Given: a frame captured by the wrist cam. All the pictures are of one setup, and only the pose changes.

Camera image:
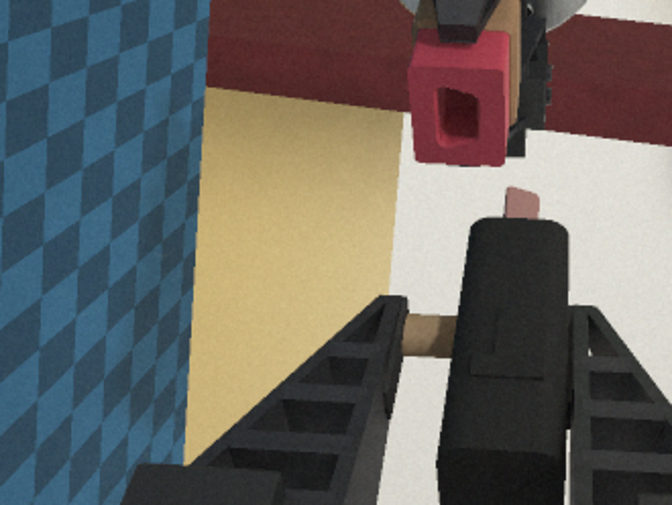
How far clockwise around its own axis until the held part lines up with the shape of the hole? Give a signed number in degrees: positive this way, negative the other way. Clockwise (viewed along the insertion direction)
0
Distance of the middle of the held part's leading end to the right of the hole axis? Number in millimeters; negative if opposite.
14.5
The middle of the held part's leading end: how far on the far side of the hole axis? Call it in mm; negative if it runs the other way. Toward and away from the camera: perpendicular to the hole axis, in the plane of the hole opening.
8.6
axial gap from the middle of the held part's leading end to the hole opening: 12.7 mm

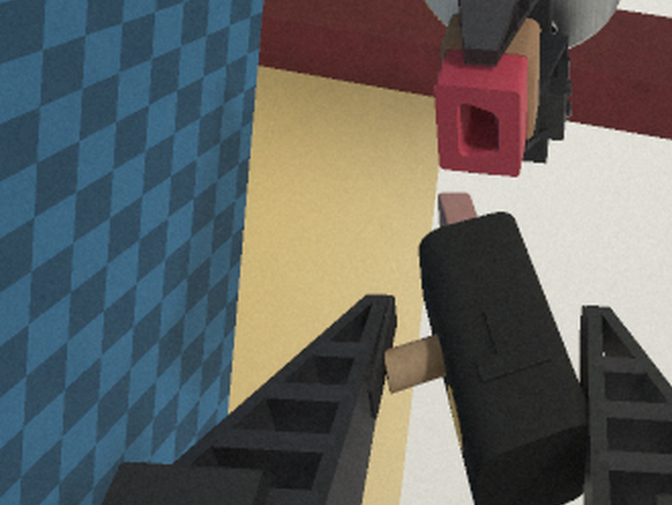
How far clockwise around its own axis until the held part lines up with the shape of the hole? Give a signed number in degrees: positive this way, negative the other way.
0
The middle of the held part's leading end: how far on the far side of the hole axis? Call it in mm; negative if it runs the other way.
-5.0
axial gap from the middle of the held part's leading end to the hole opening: 25.4 mm

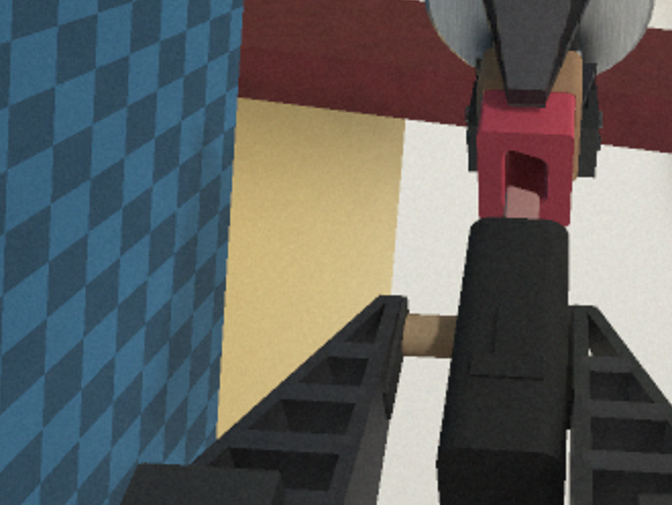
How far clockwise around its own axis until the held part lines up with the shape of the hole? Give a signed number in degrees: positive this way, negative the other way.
0
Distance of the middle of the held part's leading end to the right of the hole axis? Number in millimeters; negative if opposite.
0.0
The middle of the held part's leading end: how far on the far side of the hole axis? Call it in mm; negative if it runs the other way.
0.0
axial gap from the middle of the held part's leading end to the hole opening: 6.9 mm

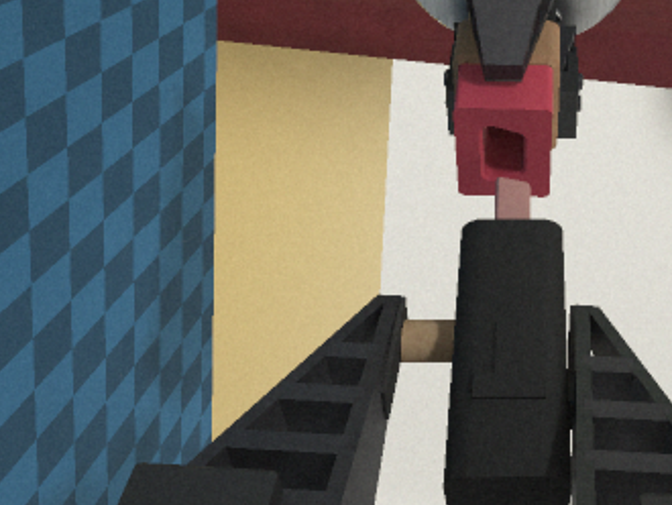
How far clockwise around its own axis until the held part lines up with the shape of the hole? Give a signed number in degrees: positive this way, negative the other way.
0
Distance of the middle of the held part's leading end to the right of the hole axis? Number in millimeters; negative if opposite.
2.3
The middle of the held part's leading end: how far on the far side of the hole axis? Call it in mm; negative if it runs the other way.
1.1
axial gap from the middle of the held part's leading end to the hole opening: 8.5 mm

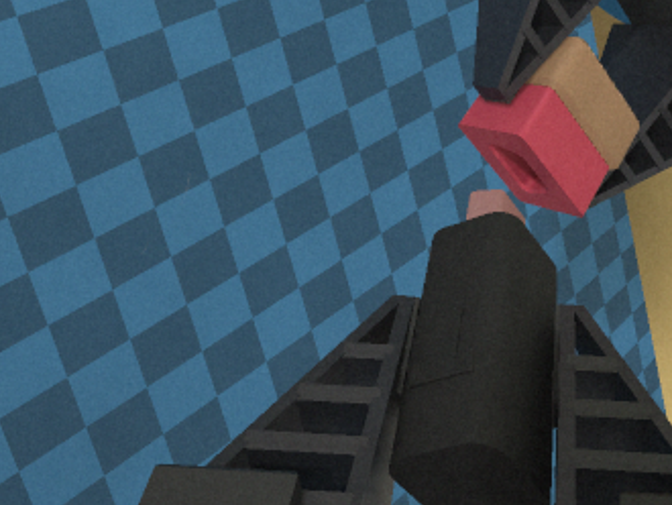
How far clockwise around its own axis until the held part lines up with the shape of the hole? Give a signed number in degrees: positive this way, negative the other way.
-1
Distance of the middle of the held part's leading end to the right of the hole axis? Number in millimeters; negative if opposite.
0.6
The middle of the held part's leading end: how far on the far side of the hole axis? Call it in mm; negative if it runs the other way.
-2.8
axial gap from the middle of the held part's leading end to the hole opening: 9.2 mm

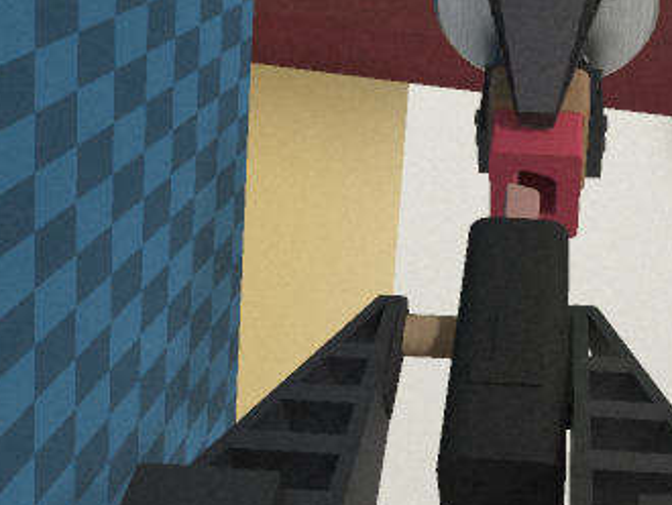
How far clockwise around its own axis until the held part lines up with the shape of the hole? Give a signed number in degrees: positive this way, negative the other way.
0
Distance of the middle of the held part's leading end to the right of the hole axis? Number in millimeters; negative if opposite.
-2.2
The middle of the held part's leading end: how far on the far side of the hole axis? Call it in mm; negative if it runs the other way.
-9.9
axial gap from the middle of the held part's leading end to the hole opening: 9.9 mm

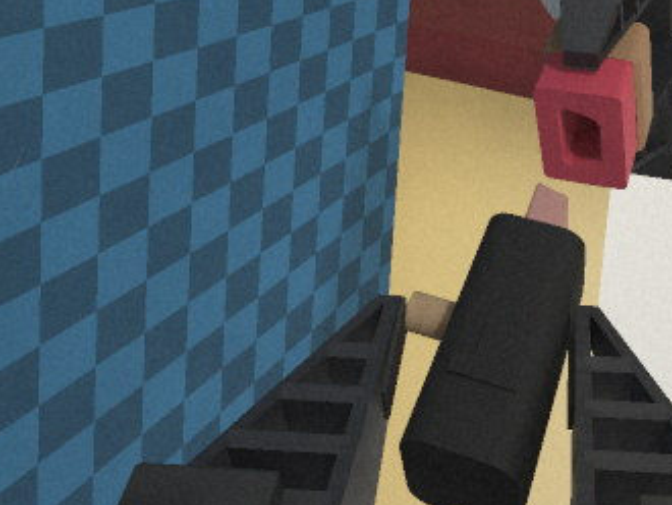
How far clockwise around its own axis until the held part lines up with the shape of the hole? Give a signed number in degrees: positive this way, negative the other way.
-7
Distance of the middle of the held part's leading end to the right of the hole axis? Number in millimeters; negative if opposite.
-0.7
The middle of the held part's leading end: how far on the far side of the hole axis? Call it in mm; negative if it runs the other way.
-1.6
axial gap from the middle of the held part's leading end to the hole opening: 19.7 mm

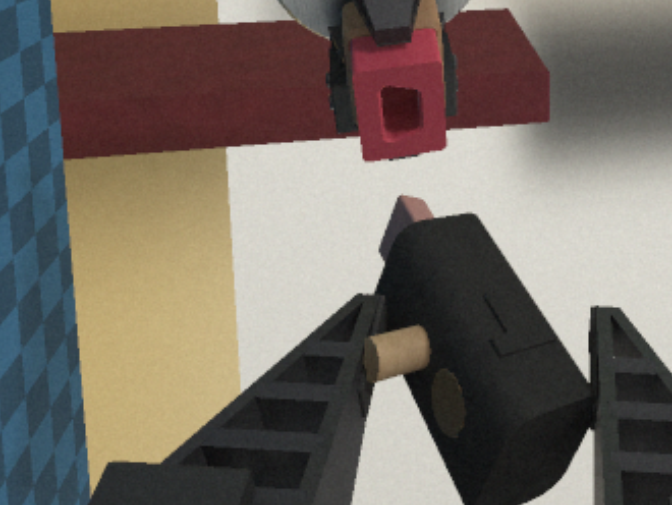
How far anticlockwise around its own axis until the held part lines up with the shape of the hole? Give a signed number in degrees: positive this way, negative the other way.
23
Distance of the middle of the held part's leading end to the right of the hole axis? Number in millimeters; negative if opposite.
-2.4
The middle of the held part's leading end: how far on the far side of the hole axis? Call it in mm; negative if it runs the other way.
0.5
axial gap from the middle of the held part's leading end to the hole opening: 27.2 mm
